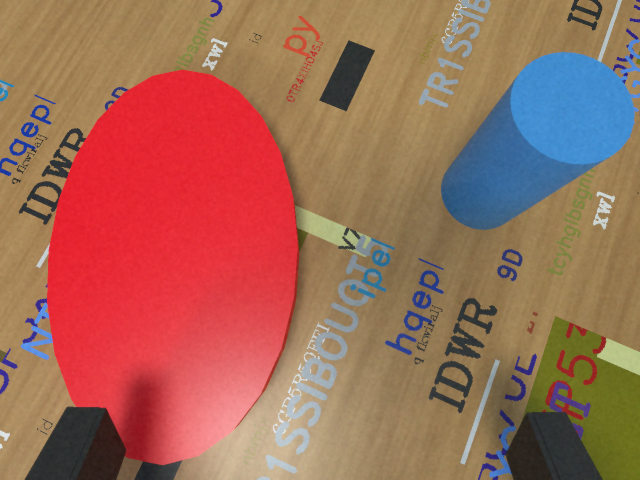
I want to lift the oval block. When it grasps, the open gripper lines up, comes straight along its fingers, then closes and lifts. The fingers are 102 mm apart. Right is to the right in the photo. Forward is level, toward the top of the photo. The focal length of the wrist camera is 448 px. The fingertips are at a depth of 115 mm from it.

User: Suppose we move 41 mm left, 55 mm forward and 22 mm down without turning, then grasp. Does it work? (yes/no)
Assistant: yes

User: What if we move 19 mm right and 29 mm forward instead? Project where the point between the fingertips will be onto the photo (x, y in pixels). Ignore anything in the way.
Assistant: (386, 316)

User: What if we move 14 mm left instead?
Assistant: (260, 431)

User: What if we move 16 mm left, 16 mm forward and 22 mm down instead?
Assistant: (264, 363)

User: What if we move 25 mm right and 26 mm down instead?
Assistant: (395, 415)

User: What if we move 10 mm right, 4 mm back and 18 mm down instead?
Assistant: (351, 433)
